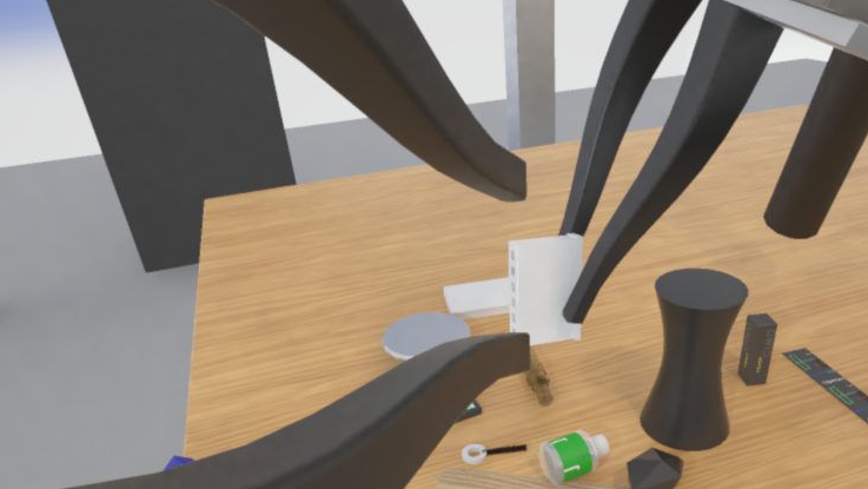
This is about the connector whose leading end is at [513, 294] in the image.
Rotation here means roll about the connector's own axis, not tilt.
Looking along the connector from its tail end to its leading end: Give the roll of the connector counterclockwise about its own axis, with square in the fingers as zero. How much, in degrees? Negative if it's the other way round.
-19
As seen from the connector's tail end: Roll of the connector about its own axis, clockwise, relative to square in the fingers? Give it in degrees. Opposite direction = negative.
19
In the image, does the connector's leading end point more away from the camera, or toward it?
Toward
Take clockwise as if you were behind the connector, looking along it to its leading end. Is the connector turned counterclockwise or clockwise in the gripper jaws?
Clockwise
